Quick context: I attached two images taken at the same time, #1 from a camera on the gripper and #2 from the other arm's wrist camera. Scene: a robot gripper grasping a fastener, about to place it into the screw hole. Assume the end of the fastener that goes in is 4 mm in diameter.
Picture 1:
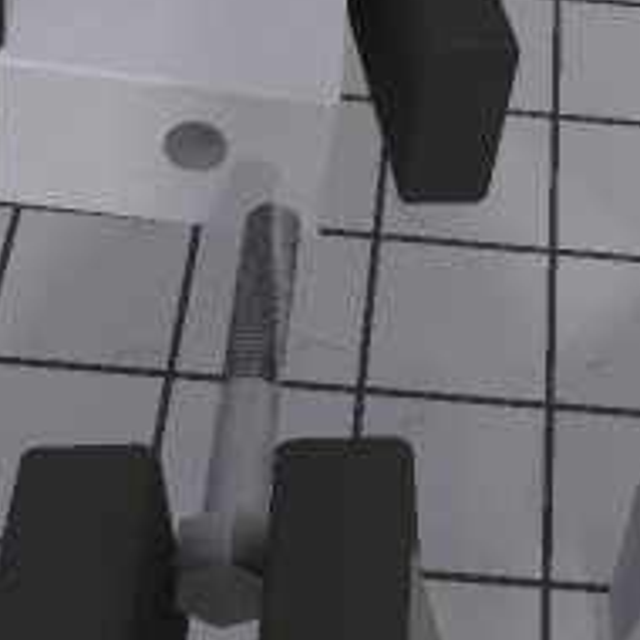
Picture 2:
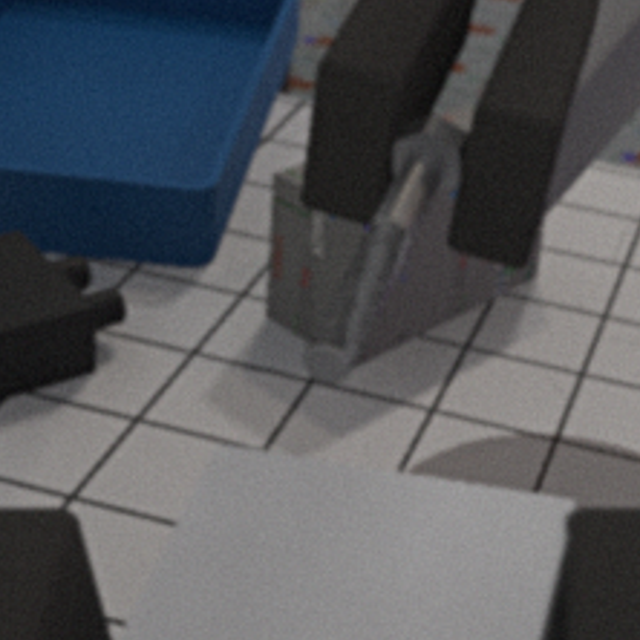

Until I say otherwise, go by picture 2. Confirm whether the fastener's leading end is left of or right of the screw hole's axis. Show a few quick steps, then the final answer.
Leading end at (325, 366), screw hole at (366, 519)
Gap along the axis ≈ 11.3 mm
Pushed straight in, it lands at (276, 474)
Its miss has a component of 100.6 px left
Scale that way ≈ 14.0 px/mm
Offset = 100.6 / 14.0 = 7.2 mm
=> left

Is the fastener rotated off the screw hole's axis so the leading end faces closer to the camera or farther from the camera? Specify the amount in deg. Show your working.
Leading end at (325, 366)
30 mm back along its center line: (432, 151)
If it were straight, that would be at (428, 141)
The difference has a component of 7.8 px farther from the camera
At about 8.44 px/mm, that's 7.8 / 8.44 = 0.9 mm
Its rear end leans asin(0.9 / 30) = 2° that way, so its leading end points closer to the camera
=> closer, 2 degrees

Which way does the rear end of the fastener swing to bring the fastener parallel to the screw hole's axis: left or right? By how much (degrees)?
left, 1 degree

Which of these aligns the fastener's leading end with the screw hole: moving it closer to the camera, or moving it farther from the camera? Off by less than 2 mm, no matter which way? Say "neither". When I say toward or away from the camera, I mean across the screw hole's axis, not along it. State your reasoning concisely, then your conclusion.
Picture 2: leading end at (325, 366), screw hole at (366, 519)
Picture 1: leading end at (273, 221), screw hole at (195, 147)
Let g be the gap along the axis, d the offset away from picture 2's camera, and s the offset to the right in picture 2
s ≈ -7.2 mm
In picture 2 it looks 9.6 mm out along the axis: 0.79 g - 0.61 d - 0.02 s = 9.6
In picture 1 it looks 4.3 mm out along the axis: 0.63 g + 0.72 d + 0.3 s = 4.3
Solving: g = 11.3 mm, d = -0.9 mm
=> neither
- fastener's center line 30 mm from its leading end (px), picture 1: (226, 573)
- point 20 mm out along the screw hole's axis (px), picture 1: (163, 330)
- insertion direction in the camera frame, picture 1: [-0.03, -0.56, 0.83]
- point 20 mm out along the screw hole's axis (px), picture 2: (438, 333)
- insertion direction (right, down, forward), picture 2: [-0.20, 0.60, -0.77]
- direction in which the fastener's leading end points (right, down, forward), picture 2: [-0.22, 0.57, -0.79]
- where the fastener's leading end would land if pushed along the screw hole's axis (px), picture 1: (284, 124)
